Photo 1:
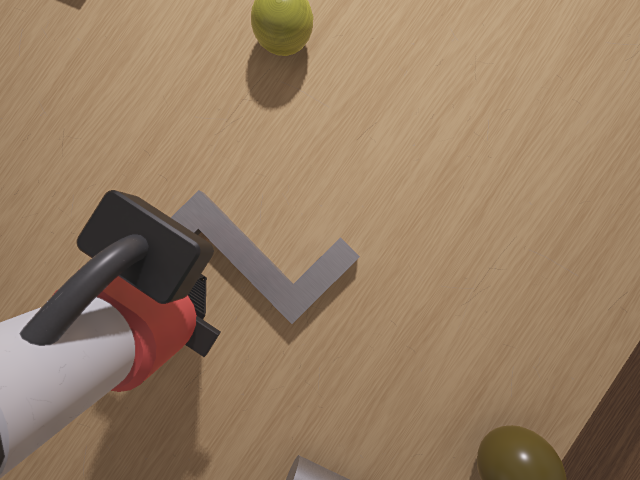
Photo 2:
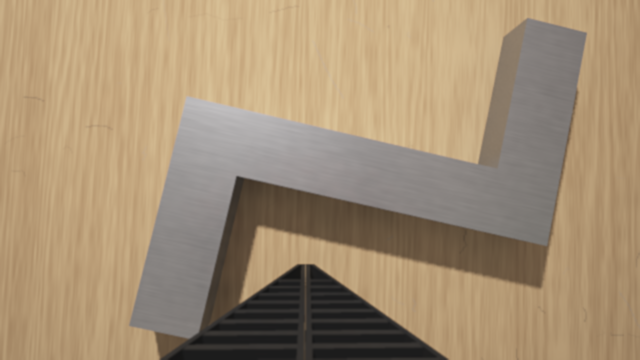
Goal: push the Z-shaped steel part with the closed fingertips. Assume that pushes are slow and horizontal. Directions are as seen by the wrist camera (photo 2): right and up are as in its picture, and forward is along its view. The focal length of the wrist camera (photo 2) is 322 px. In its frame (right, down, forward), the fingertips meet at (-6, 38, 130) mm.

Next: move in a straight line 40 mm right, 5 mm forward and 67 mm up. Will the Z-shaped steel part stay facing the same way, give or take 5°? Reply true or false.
true

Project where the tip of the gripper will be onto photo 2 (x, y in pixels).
(402, 112)

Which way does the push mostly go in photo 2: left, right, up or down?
up

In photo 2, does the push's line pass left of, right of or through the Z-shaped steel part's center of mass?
Through it
